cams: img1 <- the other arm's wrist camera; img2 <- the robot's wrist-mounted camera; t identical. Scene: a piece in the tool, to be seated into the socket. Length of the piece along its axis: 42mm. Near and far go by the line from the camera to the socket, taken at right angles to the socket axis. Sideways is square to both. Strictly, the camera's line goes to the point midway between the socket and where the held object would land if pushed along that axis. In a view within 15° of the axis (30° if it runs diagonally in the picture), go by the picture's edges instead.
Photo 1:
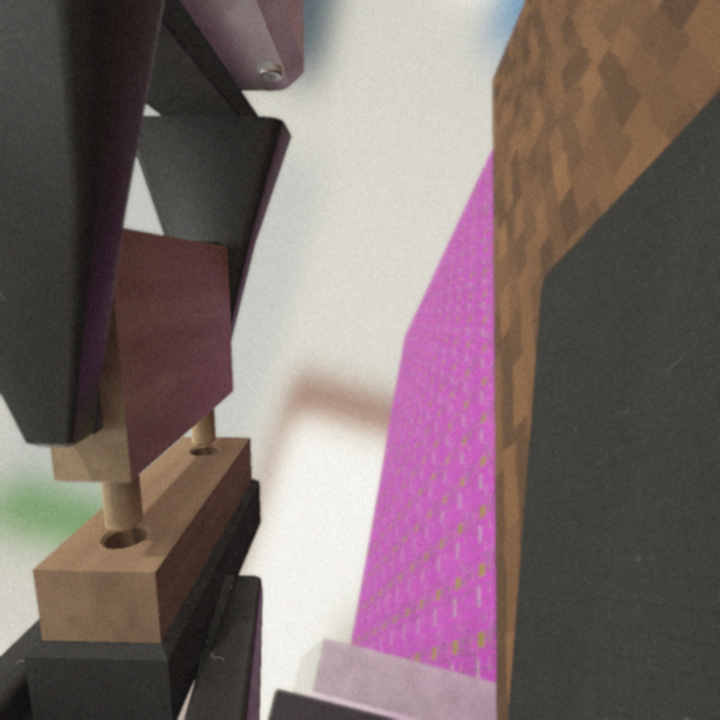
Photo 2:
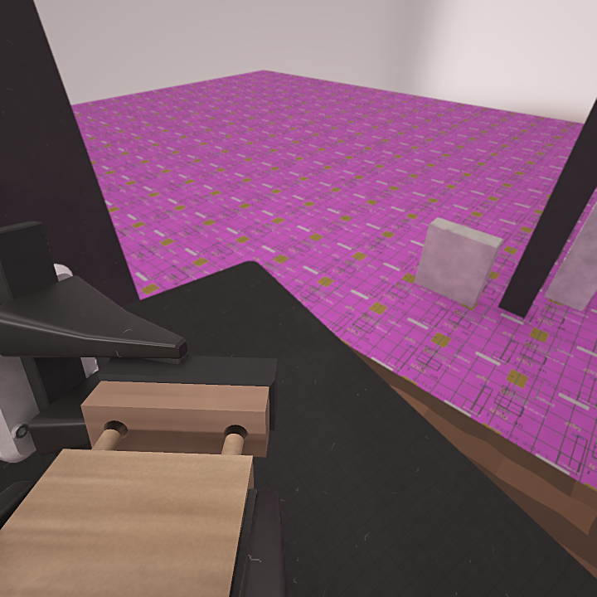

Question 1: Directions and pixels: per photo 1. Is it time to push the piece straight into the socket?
Yes. It's lined up and straight, so push it straight in.
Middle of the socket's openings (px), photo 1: [173, 484]
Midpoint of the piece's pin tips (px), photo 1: [172, 475]
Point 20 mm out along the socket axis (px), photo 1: [165, 377]
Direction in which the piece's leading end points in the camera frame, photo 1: [-0.01, 0.98, 0.19]
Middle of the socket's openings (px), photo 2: [176, 432]
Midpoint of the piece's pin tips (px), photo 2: [173, 436]
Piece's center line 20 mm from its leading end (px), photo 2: [143, 506]
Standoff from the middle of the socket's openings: 1.7 mm
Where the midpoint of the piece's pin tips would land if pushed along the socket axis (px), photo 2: [176, 432]
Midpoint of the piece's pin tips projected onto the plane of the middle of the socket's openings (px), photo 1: [173, 484]
